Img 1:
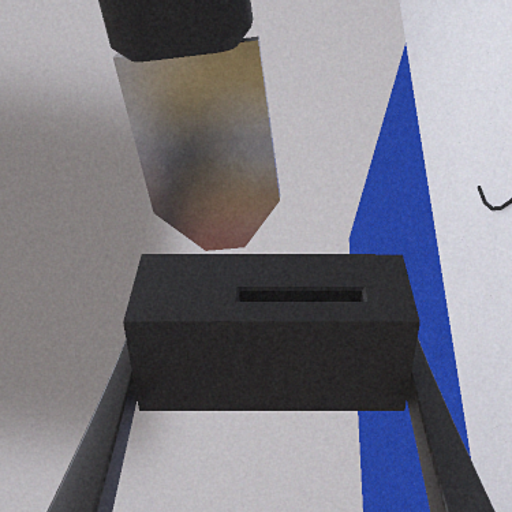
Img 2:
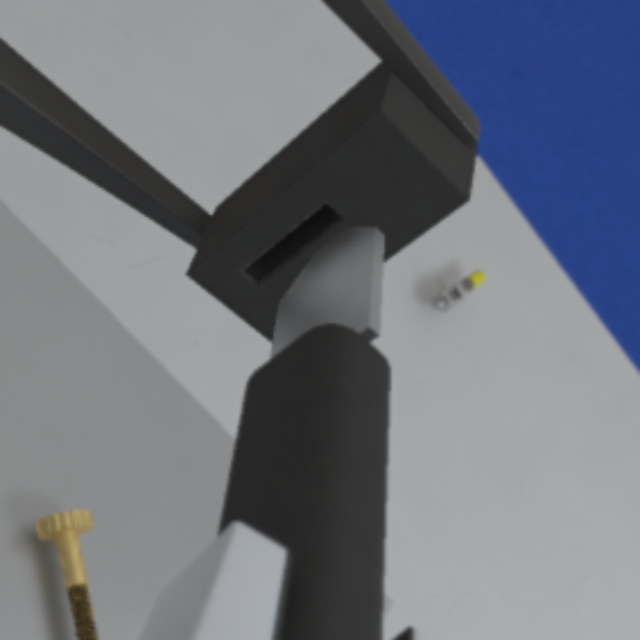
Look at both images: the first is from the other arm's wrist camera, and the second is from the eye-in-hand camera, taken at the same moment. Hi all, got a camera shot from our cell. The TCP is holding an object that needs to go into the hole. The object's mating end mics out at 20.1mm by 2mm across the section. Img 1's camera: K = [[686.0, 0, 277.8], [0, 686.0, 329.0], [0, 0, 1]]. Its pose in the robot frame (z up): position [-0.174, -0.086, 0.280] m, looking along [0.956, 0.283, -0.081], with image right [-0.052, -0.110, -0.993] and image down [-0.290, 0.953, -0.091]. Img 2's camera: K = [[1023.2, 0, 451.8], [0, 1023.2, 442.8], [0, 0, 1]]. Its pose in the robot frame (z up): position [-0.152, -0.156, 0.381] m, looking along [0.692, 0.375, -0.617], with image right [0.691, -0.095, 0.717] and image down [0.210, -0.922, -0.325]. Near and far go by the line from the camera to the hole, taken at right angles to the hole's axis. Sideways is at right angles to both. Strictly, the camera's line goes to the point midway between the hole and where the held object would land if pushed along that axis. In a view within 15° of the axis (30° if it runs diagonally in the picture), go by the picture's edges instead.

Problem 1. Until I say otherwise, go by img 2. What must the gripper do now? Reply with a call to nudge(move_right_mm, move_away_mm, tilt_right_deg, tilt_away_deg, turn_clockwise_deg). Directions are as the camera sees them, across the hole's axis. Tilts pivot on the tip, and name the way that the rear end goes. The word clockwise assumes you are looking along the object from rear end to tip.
nudge(-6.3, 11.0, -5, 5, -2)
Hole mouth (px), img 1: [301, 293]
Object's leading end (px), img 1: [225, 247]
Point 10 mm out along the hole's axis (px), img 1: [302, 244]
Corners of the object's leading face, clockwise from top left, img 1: [206, 247], [245, 244], [244, 247], [205, 251]
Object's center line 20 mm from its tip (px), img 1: [202, 130]
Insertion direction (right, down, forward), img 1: [0.00, 0.77, 0.64]
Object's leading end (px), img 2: [333, 240]
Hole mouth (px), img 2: [290, 246]
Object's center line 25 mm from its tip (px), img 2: [322, 339]
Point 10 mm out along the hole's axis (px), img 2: [277, 283]
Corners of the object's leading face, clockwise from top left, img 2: [316, 250], [346, 226], [351, 230], [321, 254]
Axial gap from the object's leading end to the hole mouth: 9.1 mm
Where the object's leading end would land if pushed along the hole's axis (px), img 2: [343, 207]
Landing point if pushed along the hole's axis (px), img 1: [227, 292]

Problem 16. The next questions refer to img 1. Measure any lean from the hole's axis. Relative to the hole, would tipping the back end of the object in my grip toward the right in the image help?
Yes

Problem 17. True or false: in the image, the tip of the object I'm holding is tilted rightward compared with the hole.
True
